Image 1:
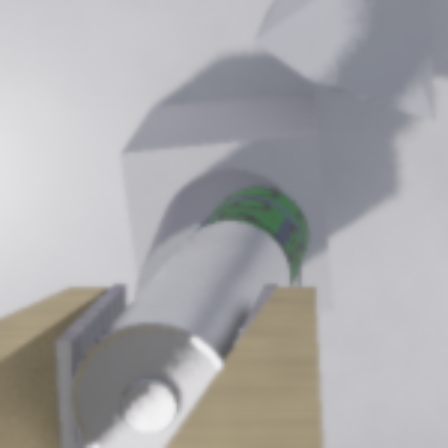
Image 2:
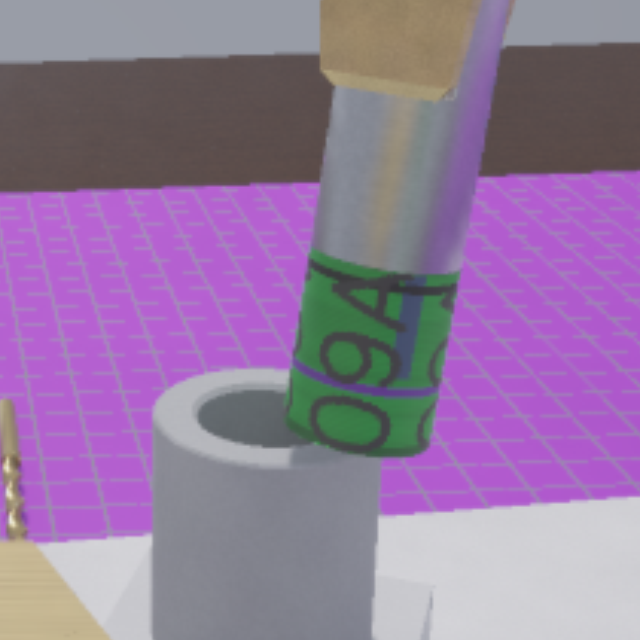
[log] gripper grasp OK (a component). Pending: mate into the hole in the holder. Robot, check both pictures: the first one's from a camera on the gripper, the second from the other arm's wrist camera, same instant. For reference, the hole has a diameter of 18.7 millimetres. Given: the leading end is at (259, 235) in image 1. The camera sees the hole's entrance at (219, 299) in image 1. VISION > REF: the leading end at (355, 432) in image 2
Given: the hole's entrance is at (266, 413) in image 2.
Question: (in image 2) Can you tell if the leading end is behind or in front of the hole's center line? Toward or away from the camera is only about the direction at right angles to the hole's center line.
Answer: in front

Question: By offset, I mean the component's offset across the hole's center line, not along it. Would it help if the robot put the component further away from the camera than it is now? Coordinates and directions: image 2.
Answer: Yes

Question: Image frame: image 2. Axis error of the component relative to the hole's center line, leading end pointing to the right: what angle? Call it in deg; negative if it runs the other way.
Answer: -6.3

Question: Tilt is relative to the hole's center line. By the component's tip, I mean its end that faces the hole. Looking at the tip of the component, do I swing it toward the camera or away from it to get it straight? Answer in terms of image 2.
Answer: Away

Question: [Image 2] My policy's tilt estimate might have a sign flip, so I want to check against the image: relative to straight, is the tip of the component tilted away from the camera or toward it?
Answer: The tip is tilted toward the camera.
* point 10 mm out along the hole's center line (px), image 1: (214, 323)
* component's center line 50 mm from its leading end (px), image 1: (186, 347)
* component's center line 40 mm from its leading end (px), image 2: (407, 121)
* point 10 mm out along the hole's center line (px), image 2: (269, 345)
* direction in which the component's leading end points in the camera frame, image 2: [-0.11, 0.97, 0.20]
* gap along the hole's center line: 3 mm
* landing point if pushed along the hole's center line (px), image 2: (354, 457)
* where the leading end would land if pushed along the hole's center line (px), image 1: (259, 228)
